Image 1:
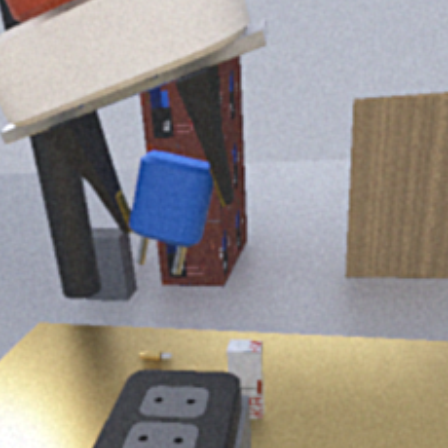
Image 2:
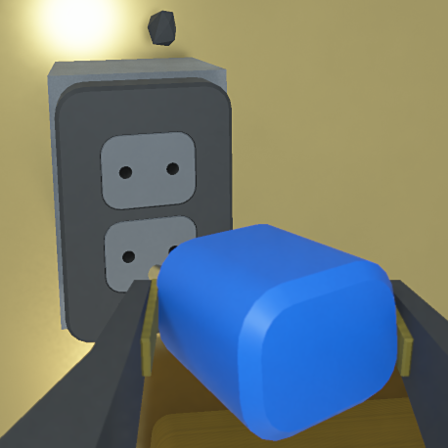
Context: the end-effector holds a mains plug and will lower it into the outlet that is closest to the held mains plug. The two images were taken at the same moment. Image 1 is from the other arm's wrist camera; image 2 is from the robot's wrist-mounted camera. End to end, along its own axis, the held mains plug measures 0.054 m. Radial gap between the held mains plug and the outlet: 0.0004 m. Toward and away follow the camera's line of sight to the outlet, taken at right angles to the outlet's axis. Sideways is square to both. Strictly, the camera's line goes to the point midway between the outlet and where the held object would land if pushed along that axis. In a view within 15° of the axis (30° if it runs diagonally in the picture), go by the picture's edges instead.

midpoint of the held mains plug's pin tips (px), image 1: [158, 268]
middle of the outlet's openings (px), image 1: [174, 400]
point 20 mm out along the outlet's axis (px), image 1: [171, 371]
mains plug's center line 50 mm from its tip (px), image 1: [178, 168]
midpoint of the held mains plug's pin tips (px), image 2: [189, 264]
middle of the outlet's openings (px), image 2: [149, 170]
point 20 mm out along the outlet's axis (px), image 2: [156, 185]
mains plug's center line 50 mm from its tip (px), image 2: [318, 342]
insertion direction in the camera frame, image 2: [-0.24, -0.13, 0.96]
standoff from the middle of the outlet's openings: 0.0819 m
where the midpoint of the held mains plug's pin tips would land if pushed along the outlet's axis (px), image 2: [149, 174]
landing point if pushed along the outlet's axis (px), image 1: [174, 402]
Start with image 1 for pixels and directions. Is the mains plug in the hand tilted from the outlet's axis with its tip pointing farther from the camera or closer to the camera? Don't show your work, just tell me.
closer
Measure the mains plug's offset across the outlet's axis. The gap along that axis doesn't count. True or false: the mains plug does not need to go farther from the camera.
False
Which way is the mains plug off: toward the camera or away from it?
Toward the camera, 1.6 mm.
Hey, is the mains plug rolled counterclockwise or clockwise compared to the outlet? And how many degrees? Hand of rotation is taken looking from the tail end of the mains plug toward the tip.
0.0 deg
